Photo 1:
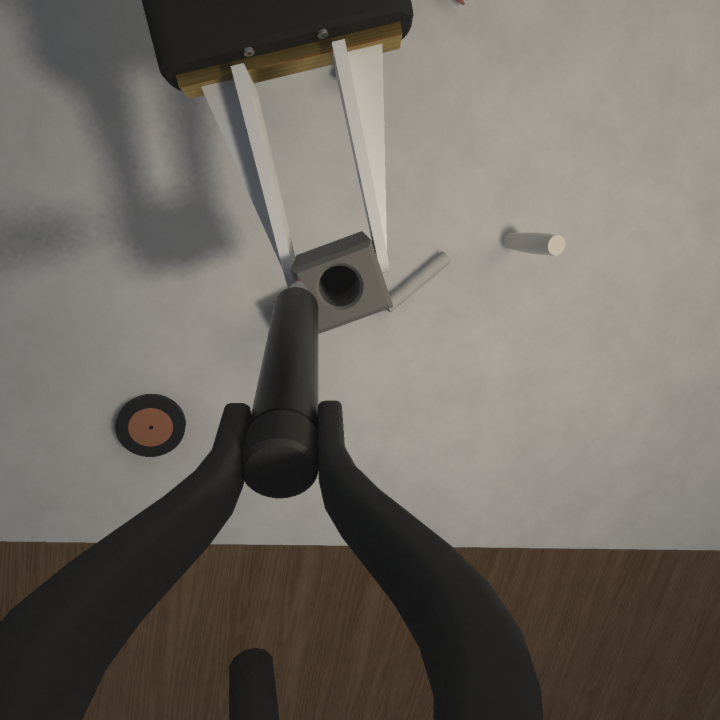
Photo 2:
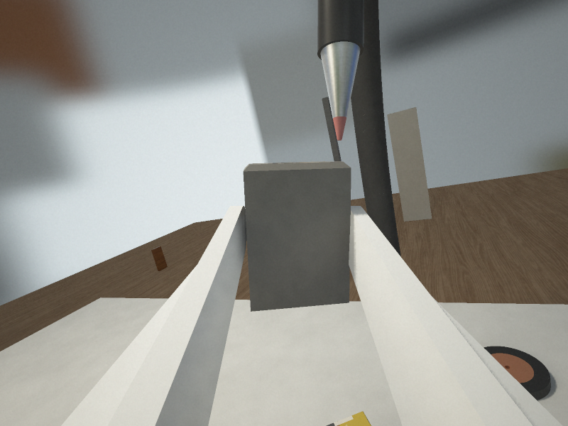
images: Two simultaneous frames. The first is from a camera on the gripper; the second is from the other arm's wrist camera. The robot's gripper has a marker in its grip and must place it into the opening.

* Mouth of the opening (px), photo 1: (339, 286)
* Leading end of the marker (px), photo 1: (299, 280)
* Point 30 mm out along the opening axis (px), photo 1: (342, 301)
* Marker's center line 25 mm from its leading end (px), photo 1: (296, 301)
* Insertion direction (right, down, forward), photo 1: [-0.08, -0.33, 0.94]
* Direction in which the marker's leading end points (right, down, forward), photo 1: [-0.08, -0.48, 0.88]
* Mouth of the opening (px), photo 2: (294, 162)
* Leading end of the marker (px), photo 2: (339, 140)
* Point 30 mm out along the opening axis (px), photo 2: (292, 81)
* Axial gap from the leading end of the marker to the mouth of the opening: 8 mm
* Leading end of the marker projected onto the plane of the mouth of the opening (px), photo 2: (339, 161)
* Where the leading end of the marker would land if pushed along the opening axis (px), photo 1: (299, 277)

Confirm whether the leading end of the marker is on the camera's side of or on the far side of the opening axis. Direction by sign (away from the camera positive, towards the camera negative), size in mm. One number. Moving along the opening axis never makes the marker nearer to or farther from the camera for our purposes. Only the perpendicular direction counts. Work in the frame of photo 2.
-6

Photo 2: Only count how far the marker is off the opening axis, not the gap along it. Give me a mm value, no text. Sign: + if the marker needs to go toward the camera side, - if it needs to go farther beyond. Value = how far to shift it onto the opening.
-6

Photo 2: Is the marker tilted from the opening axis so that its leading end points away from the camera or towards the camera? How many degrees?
9 degrees towards

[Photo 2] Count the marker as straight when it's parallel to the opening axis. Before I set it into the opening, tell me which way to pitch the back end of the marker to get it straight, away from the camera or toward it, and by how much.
Toward the camera by 9°

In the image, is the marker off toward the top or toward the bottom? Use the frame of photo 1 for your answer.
Top

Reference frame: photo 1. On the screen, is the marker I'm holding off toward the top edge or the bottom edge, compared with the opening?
top

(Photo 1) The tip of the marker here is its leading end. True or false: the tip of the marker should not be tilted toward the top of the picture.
True
